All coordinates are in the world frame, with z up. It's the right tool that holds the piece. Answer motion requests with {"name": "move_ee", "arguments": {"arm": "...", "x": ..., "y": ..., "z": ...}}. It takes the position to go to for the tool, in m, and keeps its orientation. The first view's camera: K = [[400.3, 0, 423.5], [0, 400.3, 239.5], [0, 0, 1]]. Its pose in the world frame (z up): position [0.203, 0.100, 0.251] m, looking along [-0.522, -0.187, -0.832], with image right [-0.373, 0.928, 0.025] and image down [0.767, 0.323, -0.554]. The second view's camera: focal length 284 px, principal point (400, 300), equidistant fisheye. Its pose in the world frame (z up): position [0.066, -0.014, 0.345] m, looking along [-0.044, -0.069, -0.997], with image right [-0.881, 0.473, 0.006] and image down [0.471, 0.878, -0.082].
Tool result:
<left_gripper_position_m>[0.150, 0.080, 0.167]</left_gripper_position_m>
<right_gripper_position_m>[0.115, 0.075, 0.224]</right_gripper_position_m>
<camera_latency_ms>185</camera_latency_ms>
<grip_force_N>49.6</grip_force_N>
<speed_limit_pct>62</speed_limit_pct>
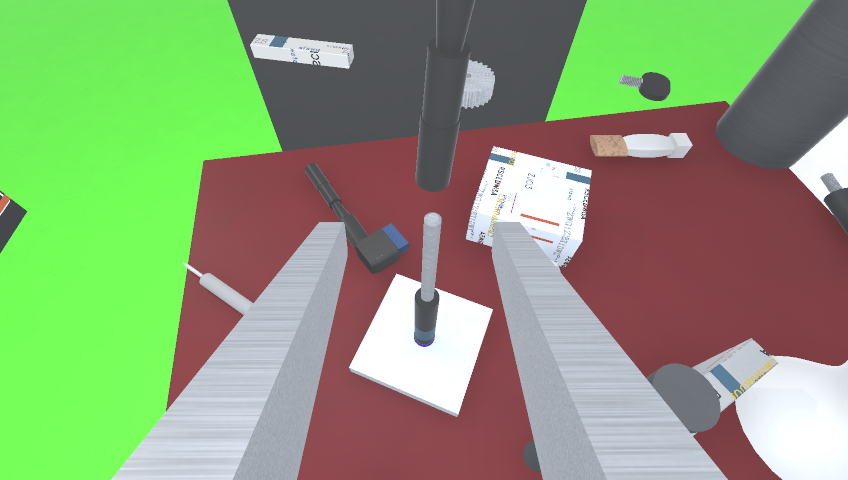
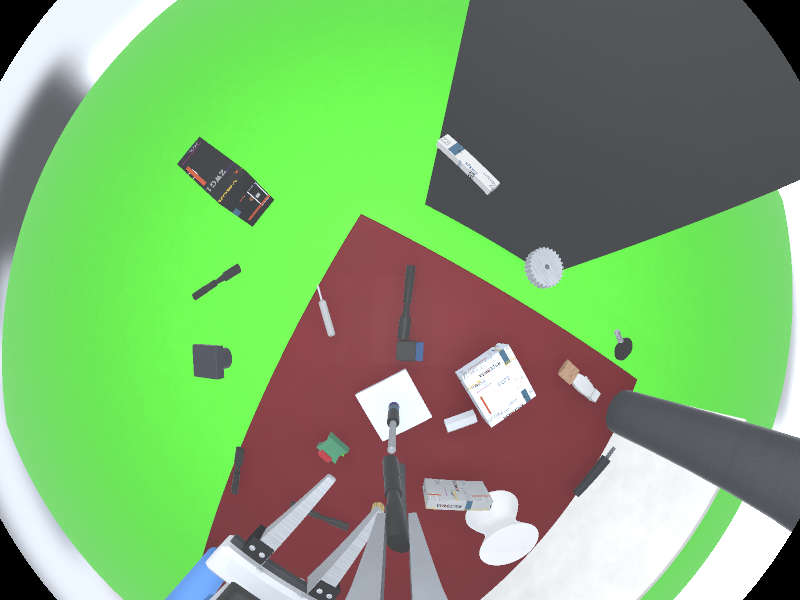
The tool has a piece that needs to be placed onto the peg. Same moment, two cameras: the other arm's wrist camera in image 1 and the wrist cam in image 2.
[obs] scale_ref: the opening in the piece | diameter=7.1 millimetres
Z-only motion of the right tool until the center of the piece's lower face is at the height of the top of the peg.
{"name": "move_ee", "arguments": {"arm": "right", "x": 0.115, "y": 0.075, "z": 0.204}}

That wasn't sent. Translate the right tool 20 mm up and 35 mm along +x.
{"name": "move_ee", "arguments": {"arm": "right", "x": 0.150, "y": 0.075, "z": 0.244}}
